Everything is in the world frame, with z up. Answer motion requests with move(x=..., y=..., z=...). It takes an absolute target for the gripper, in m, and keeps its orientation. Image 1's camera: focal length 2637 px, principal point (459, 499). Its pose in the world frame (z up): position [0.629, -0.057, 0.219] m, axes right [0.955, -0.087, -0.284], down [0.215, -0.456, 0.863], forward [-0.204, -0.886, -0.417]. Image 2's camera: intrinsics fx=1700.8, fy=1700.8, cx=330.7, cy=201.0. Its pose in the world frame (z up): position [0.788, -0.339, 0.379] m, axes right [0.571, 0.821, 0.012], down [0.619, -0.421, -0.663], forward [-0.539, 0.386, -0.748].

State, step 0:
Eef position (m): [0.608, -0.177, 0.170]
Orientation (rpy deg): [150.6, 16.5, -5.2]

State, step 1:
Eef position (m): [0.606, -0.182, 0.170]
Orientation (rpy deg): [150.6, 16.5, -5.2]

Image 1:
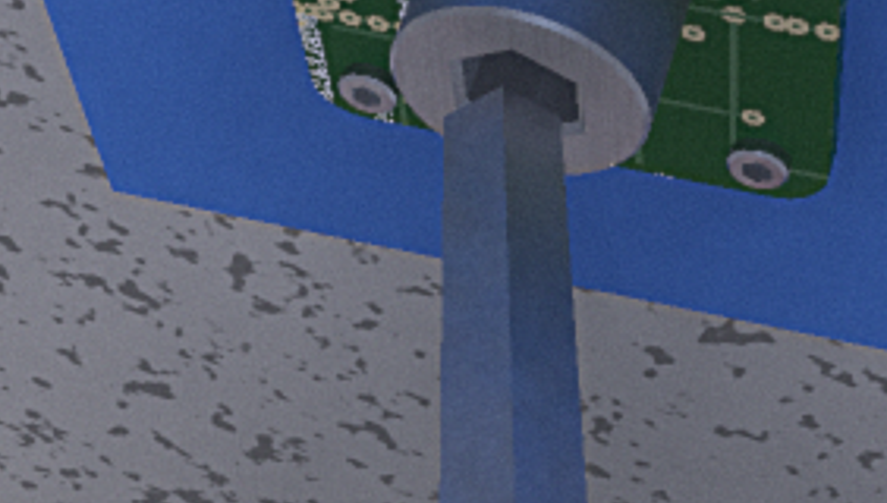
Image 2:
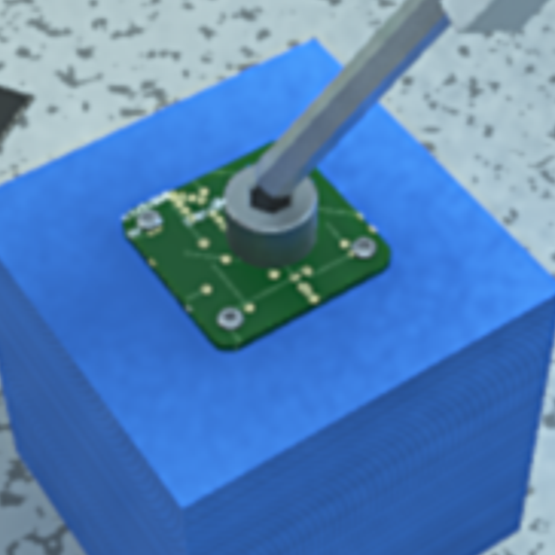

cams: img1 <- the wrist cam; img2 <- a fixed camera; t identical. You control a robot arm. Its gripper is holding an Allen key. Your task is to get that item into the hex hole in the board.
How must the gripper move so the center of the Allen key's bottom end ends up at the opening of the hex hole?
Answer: move(x=0.606, y=-0.182, z=0.166)
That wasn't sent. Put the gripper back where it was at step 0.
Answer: move(x=0.608, y=-0.177, z=0.170)
